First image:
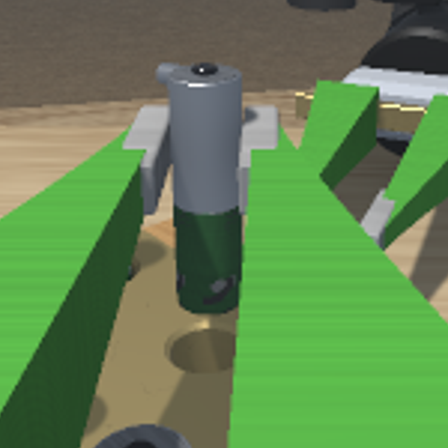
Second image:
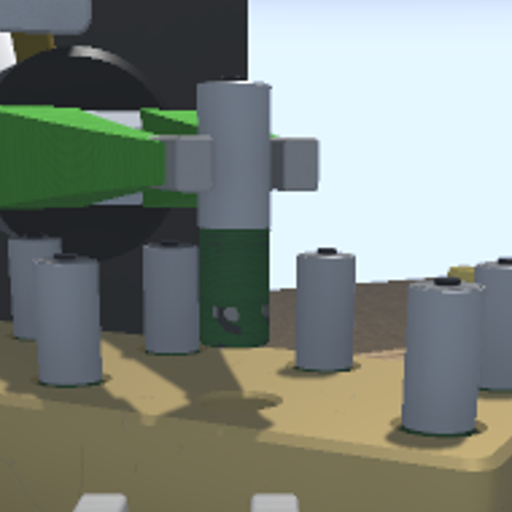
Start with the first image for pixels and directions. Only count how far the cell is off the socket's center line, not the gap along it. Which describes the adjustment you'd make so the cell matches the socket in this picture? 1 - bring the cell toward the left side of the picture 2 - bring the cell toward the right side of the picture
1
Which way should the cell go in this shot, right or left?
It should go left.
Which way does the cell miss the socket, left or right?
right
